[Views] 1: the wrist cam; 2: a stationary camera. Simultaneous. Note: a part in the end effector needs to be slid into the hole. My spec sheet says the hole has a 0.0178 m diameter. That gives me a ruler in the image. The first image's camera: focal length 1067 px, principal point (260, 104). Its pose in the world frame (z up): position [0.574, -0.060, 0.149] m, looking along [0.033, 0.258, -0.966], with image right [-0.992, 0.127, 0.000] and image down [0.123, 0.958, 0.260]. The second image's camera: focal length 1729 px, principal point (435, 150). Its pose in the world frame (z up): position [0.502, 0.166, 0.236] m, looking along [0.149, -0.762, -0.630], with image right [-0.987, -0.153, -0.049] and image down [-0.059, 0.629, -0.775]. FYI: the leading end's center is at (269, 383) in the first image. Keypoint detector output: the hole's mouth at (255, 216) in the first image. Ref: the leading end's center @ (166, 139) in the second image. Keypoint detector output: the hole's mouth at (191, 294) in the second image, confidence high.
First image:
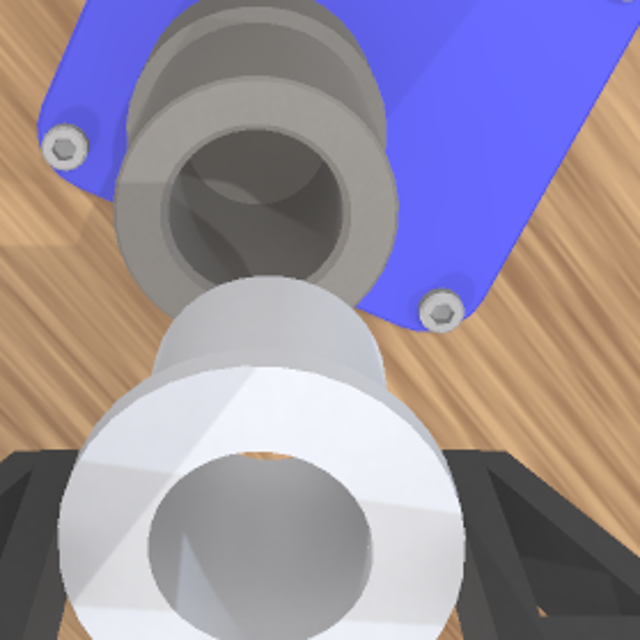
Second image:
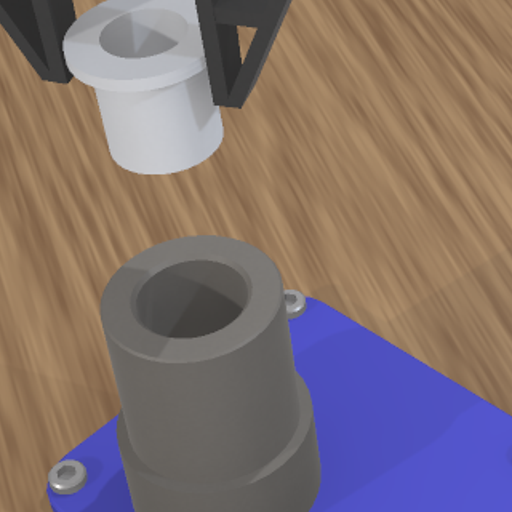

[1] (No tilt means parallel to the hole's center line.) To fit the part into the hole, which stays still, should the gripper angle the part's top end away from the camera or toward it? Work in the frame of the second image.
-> Angle the top end 2 degrees toward the camera.

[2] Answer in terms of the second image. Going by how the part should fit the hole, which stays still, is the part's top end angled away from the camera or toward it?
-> The top end is angled 2 degrees away from the camera.

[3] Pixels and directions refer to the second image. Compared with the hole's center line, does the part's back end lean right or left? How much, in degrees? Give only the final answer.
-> 1 deg left

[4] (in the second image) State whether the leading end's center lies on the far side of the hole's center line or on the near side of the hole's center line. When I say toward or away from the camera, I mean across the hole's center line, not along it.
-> Near side

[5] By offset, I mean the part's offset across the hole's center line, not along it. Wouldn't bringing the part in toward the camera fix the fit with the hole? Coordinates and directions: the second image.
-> No
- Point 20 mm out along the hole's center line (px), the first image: (254, 303)
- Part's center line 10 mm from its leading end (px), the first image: (264, 462)
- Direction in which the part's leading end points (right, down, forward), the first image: [0.03, -0.24, 0.97]
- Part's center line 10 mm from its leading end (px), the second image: (154, 83)
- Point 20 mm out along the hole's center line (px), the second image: (173, 199)
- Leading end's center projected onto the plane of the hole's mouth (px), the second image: (196, 298)
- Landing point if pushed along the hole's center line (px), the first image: (266, 220)

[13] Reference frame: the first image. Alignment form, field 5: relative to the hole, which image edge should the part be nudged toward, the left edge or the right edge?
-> Left edge

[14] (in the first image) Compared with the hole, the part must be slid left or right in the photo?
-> Left
